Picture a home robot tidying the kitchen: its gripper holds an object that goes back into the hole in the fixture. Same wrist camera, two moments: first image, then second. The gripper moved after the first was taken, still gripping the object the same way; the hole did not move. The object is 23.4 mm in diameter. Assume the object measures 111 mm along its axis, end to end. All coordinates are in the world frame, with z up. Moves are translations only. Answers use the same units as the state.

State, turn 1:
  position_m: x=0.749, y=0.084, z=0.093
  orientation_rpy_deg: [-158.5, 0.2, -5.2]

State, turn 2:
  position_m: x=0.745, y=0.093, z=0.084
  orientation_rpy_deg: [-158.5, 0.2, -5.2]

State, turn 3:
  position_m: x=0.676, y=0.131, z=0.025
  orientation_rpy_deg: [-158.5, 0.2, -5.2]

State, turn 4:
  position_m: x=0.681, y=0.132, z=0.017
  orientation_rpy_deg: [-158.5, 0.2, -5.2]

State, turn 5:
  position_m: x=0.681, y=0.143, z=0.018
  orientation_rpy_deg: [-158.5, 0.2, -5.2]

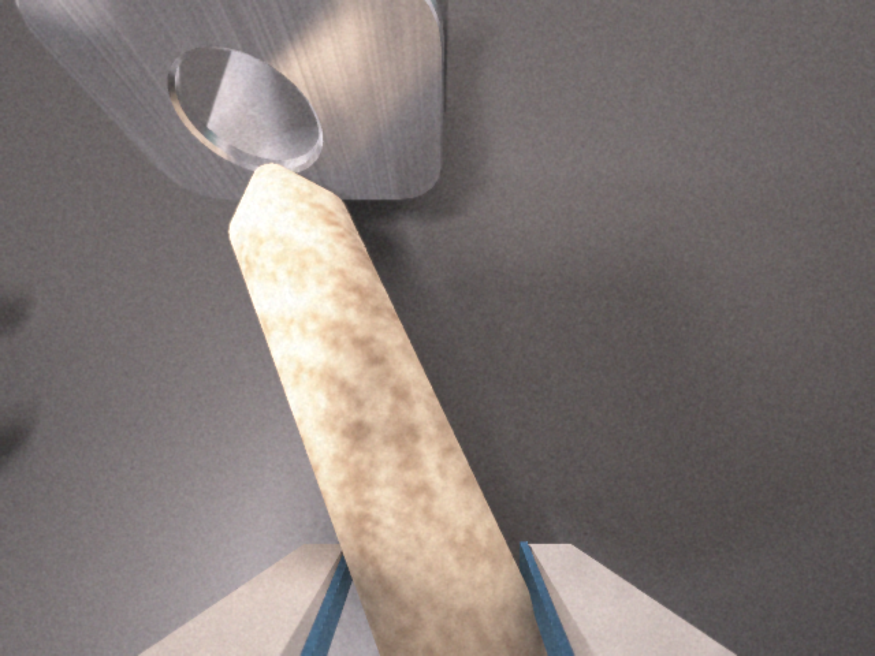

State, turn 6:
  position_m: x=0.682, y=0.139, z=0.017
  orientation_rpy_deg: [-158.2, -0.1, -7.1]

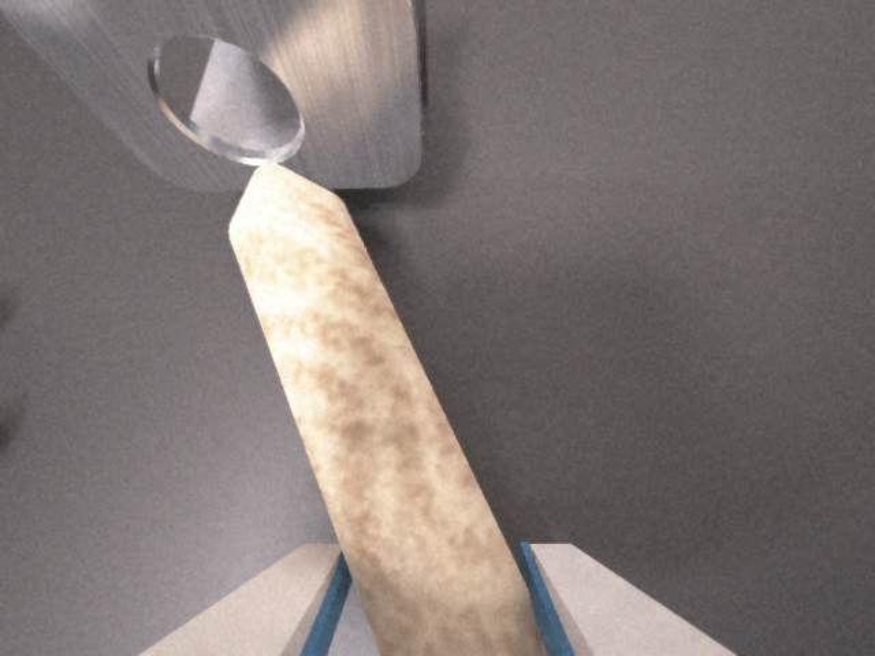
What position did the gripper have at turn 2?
x=0.745, y=0.093, z=0.084
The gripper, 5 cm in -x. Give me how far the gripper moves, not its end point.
x=-0.050, y=0.000, z=0.000
